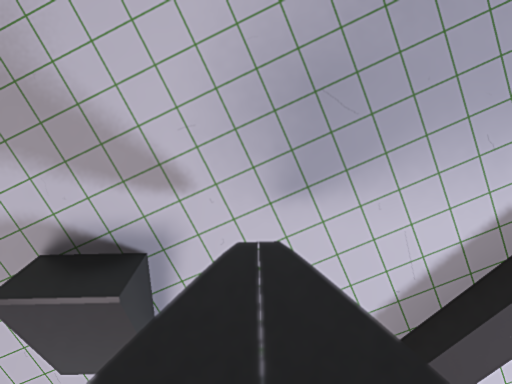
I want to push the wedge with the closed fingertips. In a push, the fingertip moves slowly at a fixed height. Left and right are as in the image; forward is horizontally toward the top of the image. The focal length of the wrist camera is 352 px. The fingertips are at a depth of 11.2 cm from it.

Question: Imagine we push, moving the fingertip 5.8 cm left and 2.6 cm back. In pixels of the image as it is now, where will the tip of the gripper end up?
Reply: (87, 317)

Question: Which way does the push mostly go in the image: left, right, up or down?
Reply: left

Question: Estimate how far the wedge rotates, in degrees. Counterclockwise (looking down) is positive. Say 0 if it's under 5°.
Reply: 20
